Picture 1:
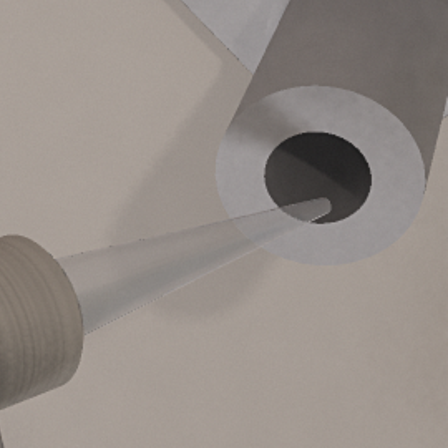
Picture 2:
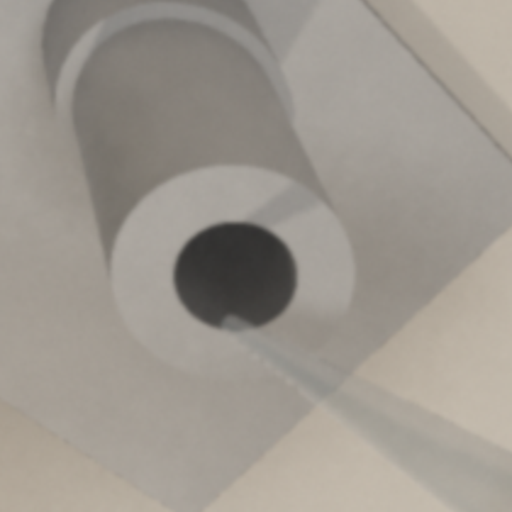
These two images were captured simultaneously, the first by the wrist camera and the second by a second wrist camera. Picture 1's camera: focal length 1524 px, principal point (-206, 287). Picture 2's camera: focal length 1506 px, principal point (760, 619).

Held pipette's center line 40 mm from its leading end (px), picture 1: (78, 294)
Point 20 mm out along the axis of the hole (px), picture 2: (268, 365)
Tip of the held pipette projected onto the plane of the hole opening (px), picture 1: (335, 173)
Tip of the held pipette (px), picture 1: (324, 205)
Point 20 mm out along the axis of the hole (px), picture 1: (290, 253)
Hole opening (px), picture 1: (317, 178)
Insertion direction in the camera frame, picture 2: [-0.40, -0.61, 0.69]

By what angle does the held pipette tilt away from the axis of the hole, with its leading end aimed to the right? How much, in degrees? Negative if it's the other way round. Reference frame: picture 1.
33

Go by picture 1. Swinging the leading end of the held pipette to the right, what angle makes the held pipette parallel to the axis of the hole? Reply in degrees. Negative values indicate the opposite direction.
-33
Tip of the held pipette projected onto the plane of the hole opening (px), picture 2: (216, 286)
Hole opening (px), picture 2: (236, 277)
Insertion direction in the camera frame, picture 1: [0.42, -0.51, 0.75]
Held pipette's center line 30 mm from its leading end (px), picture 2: (436, 454)

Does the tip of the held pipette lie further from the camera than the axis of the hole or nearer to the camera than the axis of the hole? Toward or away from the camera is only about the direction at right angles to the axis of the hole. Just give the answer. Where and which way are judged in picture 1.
Nearer

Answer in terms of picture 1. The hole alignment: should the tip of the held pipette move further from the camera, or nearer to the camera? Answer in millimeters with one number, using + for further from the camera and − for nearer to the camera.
1
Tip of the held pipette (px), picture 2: (228, 323)
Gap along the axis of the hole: 9 mm

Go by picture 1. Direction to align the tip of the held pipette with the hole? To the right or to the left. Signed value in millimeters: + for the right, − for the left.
-2

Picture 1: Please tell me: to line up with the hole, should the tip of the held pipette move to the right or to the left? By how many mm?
Left, 2 mm

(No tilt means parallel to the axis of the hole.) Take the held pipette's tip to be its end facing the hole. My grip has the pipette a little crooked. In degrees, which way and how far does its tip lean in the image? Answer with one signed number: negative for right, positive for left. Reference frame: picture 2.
30°

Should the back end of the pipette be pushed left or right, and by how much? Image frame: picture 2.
Left, 30°
